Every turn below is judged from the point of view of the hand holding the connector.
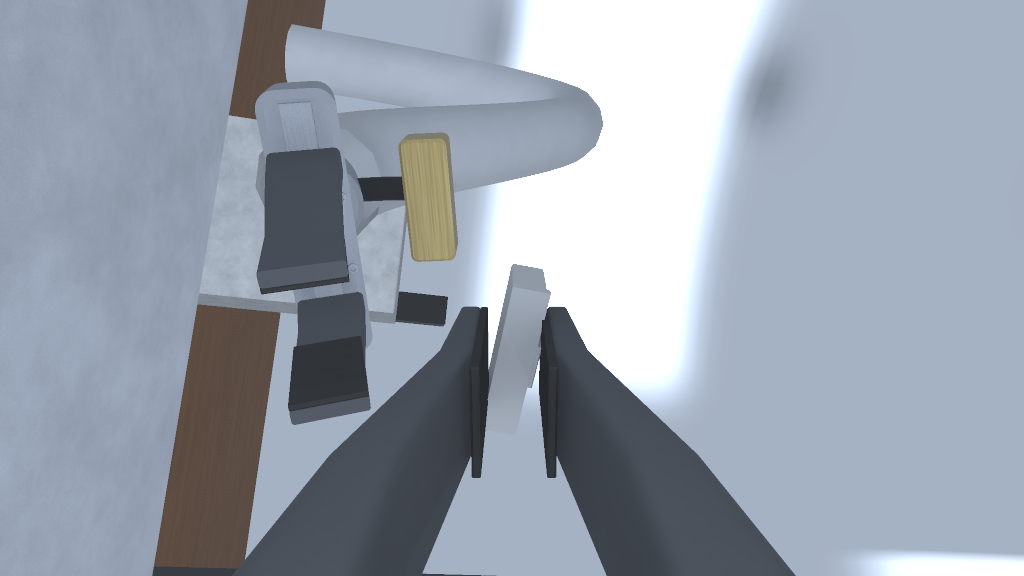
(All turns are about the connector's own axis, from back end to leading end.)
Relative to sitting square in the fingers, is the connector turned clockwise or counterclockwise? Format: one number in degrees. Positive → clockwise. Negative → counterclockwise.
12
